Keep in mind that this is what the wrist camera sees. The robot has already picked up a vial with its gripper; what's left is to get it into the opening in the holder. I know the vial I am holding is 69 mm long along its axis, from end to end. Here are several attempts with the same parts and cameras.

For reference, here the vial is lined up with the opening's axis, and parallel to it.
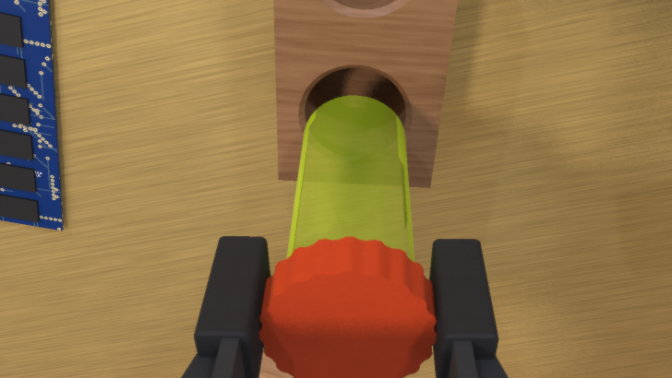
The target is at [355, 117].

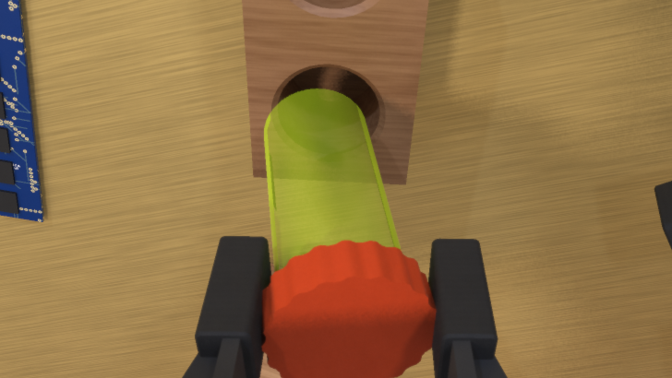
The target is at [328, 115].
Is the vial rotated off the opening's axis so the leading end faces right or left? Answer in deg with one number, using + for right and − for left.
-9
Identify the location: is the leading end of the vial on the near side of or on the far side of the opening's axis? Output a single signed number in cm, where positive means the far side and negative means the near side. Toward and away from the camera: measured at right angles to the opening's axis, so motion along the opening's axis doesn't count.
-0.17
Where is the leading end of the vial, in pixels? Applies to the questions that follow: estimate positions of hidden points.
[315, 131]

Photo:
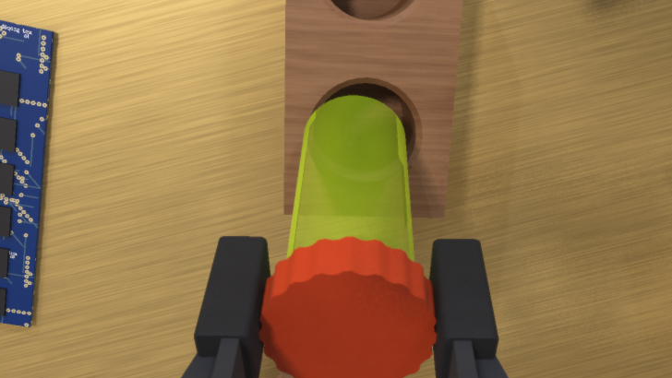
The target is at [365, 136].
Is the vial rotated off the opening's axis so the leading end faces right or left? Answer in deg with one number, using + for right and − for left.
+4
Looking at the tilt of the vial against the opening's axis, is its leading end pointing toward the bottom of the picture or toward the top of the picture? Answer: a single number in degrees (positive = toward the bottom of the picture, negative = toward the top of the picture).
-21
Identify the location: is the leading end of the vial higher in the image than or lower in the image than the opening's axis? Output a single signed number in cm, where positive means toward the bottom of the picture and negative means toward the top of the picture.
-0.03
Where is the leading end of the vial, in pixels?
[354, 138]

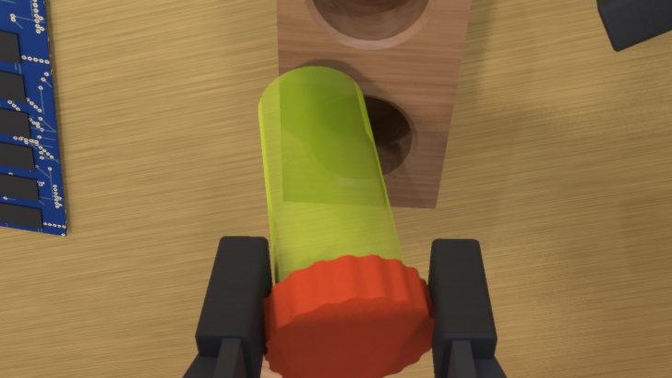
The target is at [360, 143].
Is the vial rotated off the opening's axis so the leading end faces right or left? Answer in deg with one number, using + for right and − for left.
-10
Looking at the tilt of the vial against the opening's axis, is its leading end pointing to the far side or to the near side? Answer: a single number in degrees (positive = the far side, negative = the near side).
-7
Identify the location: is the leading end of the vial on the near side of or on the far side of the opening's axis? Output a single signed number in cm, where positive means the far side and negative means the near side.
-1.41
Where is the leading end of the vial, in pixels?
[311, 106]

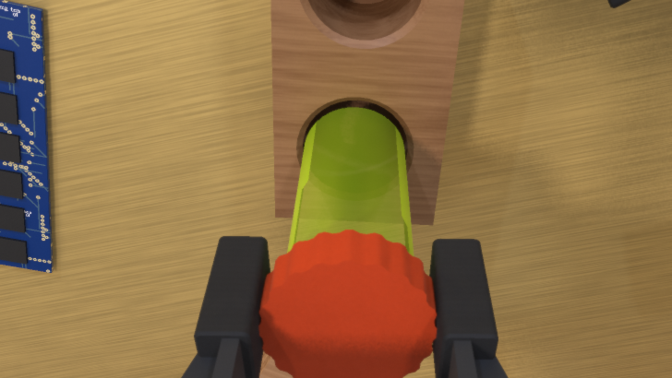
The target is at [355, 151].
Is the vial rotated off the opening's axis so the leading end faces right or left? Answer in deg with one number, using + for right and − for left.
0
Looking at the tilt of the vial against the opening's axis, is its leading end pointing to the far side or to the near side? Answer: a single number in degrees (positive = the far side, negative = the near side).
0
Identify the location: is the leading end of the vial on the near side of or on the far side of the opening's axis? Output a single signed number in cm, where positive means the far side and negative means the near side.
-0.01
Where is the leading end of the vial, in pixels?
[354, 151]

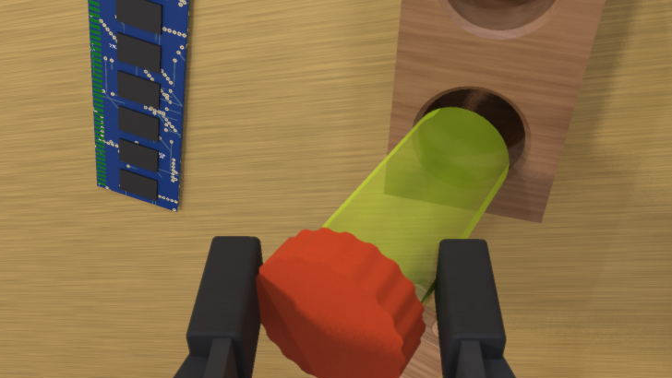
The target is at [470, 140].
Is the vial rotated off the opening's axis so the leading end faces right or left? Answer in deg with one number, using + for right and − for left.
+15
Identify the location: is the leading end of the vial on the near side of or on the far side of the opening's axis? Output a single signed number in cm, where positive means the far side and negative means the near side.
+0.10
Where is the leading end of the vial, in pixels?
[460, 153]

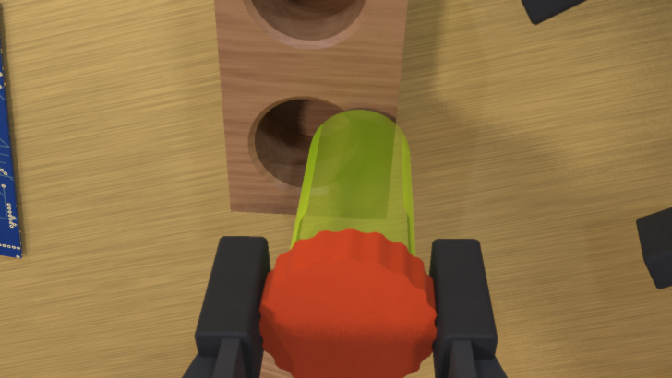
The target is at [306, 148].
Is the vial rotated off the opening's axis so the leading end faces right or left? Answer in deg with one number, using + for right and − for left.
+1
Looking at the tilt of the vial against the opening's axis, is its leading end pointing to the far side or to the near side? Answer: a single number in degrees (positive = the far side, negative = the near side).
+4
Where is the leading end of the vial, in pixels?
[359, 154]

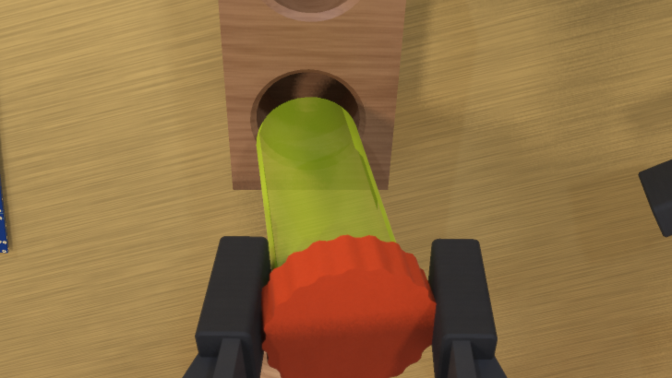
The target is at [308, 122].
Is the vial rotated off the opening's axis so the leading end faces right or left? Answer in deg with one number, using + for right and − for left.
-6
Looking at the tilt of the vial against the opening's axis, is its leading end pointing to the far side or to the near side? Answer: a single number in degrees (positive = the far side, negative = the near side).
0
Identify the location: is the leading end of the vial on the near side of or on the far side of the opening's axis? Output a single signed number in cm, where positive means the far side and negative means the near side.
+0.04
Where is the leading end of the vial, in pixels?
[307, 141]
